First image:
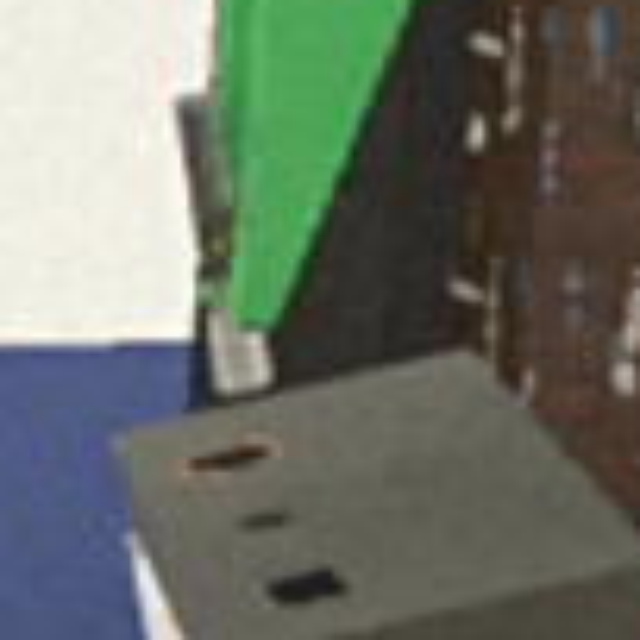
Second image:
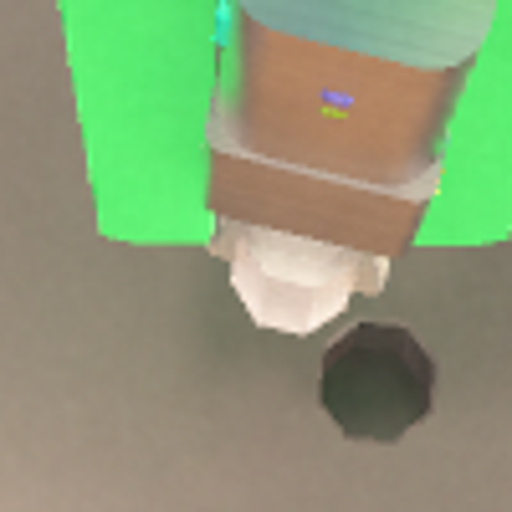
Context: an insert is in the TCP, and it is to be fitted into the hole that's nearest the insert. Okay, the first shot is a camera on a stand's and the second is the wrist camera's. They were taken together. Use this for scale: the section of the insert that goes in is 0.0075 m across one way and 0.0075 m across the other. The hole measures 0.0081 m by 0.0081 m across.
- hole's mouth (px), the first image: (264, 520)
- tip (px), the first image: (244, 383)
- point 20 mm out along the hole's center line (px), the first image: (238, 384)
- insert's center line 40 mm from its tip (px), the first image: (194, 106)
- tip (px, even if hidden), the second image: (292, 272)
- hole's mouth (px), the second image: (377, 380)
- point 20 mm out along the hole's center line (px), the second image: (403, 301)
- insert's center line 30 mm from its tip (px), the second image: (338, 82)
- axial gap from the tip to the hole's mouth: 18.3 mm
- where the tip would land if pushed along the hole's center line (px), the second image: (282, 347)
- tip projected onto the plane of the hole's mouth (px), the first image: (268, 506)

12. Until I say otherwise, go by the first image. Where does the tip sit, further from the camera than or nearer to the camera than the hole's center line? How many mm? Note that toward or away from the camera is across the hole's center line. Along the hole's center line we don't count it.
further, 7.3 mm

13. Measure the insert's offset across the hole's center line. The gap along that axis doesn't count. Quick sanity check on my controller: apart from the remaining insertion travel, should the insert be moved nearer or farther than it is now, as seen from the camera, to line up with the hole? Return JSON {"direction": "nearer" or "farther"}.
{"direction": "nearer"}

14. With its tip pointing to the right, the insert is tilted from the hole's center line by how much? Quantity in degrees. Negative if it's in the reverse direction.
-1

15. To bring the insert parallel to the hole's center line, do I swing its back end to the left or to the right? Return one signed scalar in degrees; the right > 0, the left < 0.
-1

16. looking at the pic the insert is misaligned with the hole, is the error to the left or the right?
to the right

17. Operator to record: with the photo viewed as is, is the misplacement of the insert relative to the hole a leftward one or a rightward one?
Rightward

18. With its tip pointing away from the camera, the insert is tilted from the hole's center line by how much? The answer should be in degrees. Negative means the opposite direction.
+2

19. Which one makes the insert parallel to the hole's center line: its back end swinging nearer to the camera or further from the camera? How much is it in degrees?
further, 2°
